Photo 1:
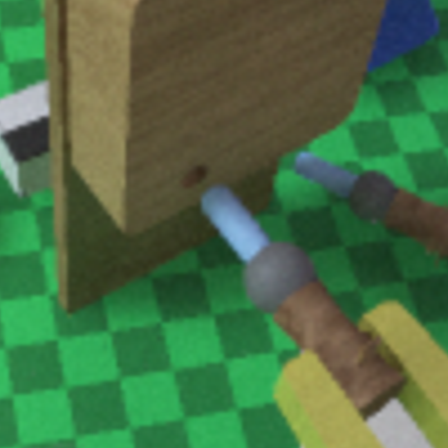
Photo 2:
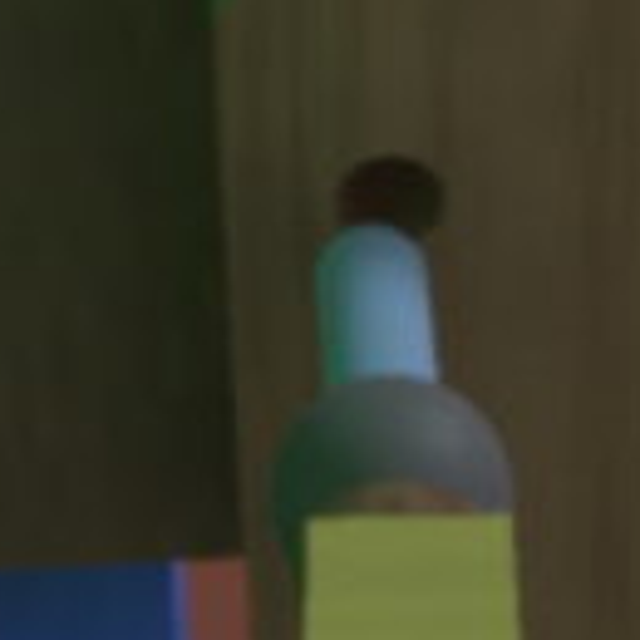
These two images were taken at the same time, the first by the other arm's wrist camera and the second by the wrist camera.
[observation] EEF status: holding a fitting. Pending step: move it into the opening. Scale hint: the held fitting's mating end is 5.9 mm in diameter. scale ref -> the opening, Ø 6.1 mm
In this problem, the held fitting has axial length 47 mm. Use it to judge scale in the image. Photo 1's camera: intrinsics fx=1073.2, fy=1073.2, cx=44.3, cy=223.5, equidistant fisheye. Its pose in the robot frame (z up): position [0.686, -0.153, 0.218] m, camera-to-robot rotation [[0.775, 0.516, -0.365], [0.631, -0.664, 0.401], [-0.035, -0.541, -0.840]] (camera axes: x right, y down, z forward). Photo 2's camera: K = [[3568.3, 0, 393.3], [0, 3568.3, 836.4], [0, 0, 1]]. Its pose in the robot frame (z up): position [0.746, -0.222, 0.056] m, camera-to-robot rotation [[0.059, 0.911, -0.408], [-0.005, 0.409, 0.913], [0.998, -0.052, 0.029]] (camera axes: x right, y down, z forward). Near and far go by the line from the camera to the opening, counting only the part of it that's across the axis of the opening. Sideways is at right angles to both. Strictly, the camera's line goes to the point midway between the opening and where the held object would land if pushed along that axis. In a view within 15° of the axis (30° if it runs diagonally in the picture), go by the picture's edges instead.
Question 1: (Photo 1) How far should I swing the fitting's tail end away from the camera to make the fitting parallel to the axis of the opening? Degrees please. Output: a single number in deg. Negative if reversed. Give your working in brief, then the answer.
If it were straight, the fitting would be seen about 65° from end-on
It's seen about 65° from end-on
Its tail end leans 65 - 65 = 0°
Final answer: 0

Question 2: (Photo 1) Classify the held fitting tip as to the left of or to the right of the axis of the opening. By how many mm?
0.3 mm right

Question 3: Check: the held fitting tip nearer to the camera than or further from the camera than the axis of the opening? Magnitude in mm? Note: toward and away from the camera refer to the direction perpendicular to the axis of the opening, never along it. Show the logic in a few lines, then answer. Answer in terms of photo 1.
Photo 1: tip at [212, 194], opening at [195, 176]
Photo 2: tip at [369, 260], opening at [390, 202]
Let g be the gap along the axis, d the offset away from photo 1's camera, and s the offset to the right in photo 1
s ≈ 0.3 mm
In photo 1 it looks 4.3 mm out along the axis: 0.9 g + 0.44 d = 4.3
In photo 2 it looks -1.4 mm across the axis (right is positive): -0.93 d + 0.37 s = -1.4
Solving: g = 4.0 mm, d = 1.6 mm
Final answer: 1.6 mm further
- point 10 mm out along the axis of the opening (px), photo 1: [228, 217]
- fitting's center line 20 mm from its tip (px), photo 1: [279, 278]
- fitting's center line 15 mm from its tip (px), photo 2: [385, 432]
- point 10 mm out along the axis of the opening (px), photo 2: [400, 311]
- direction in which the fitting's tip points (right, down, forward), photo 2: [-0.06, -0.71, 0.70]
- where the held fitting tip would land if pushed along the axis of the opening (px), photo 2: [366, 217]
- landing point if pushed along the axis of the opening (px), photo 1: [199, 178]

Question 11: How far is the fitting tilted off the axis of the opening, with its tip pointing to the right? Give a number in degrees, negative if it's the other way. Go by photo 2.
0
